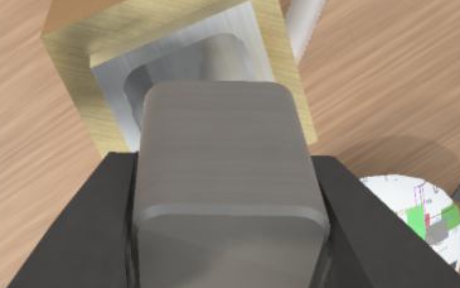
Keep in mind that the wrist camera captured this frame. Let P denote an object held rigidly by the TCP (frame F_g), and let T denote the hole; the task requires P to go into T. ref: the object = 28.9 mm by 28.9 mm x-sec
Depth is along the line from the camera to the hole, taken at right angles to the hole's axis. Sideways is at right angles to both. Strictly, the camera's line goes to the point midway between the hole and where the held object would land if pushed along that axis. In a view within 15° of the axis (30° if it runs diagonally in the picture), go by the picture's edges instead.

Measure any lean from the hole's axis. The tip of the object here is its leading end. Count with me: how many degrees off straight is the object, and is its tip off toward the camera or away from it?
9 degrees, toward the camera.
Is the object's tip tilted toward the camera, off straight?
Yes.
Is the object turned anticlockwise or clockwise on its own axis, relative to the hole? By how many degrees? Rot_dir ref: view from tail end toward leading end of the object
21 degrees clockwise
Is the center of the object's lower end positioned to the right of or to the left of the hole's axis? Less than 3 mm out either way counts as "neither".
neither
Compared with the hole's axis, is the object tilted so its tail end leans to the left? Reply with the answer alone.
Yes
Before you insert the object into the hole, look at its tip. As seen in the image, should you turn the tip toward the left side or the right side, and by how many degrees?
The left side, 15 degrees
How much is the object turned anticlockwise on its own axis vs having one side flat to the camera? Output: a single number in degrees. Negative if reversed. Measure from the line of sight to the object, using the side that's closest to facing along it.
-7
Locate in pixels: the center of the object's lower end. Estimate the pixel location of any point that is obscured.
(215, 137)
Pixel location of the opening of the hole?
(198, 107)
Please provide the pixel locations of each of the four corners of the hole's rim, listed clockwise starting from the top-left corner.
(114, 76), (238, 24), (274, 135), (163, 182)
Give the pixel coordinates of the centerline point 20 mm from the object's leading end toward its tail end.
(221, 210)
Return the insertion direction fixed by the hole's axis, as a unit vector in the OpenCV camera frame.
[-0.15, -0.41, 0.90]
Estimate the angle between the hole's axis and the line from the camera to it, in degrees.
25
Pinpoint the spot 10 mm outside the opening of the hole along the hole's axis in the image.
(208, 124)
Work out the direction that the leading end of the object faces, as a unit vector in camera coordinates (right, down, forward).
[0.02, -0.64, 0.77]
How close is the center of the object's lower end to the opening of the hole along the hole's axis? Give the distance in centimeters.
1.59 cm
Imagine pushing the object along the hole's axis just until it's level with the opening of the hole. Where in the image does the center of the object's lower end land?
(199, 108)
